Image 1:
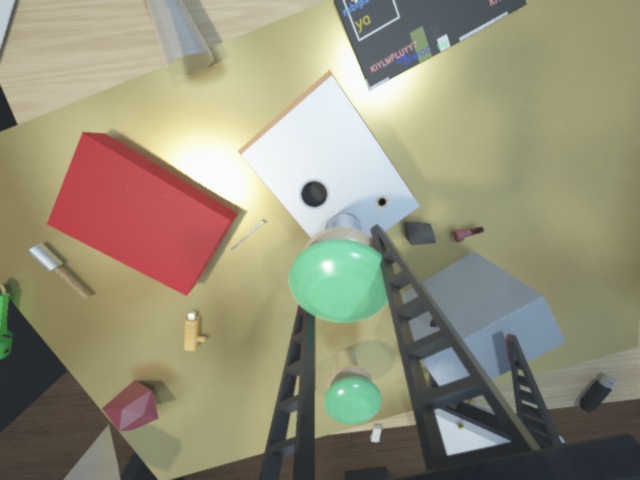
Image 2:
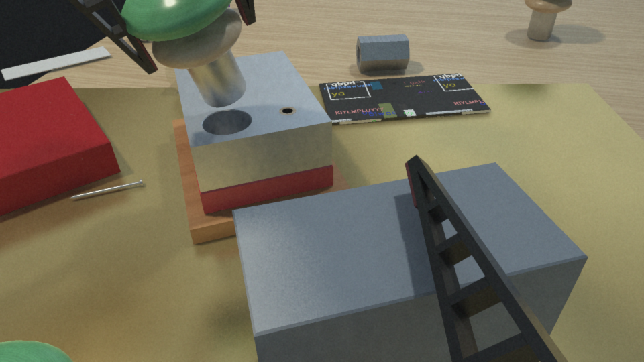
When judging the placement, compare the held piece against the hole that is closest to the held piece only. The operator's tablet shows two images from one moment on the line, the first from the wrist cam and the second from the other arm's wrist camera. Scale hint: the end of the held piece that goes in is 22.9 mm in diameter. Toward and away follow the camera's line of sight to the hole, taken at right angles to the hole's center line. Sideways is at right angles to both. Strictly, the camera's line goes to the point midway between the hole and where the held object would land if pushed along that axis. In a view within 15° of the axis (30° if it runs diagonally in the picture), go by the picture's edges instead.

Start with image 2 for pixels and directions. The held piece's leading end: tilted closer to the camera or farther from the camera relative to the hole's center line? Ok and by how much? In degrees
Farther, 8°
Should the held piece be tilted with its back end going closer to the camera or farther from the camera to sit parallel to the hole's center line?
Farther
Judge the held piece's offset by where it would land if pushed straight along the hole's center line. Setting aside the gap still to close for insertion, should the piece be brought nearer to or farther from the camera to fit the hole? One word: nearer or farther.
nearer
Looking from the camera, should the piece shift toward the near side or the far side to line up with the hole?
Near side
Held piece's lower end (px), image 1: (344, 228)
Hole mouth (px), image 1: (343, 231)
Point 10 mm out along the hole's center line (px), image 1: (345, 235)
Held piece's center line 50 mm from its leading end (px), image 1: (340, 281)
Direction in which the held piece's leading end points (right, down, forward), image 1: [0.11, -0.55, 0.83]
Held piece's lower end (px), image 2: (225, 92)
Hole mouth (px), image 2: (226, 121)
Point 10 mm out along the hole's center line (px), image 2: (224, 104)
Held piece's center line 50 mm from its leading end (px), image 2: (180, 3)
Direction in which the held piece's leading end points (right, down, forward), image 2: [0.24, 0.63, 0.74]
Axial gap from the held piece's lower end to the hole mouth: 14 mm
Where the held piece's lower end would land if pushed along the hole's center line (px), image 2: (229, 116)
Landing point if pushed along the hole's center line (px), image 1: (341, 223)
